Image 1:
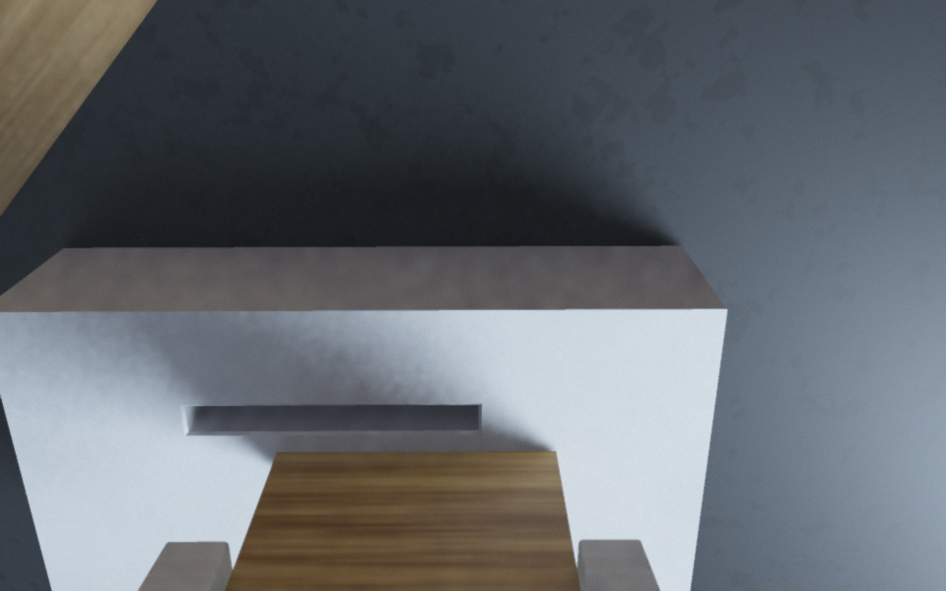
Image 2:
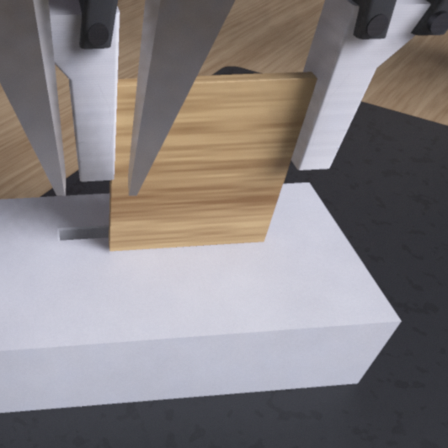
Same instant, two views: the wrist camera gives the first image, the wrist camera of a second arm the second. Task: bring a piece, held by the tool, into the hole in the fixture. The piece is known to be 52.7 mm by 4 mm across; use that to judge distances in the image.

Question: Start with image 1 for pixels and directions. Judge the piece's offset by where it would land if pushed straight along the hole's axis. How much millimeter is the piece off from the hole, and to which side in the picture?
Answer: 16.9 mm to the right
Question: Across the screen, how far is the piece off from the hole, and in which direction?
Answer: 16.9 mm to the right
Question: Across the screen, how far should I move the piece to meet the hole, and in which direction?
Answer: 16.9 mm to the left
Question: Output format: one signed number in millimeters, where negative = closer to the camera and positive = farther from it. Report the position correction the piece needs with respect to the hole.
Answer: -5.5
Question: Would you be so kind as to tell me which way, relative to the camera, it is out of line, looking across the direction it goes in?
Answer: Away from the camera
